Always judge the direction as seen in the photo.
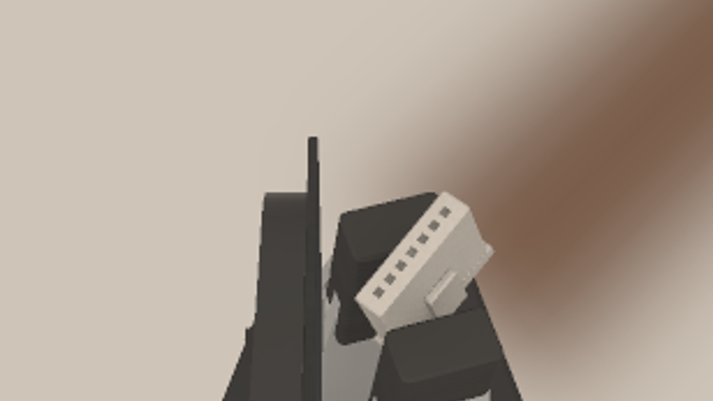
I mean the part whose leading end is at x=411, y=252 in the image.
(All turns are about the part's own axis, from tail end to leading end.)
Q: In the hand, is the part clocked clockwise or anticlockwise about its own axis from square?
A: anticlockwise
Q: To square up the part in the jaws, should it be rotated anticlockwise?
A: no
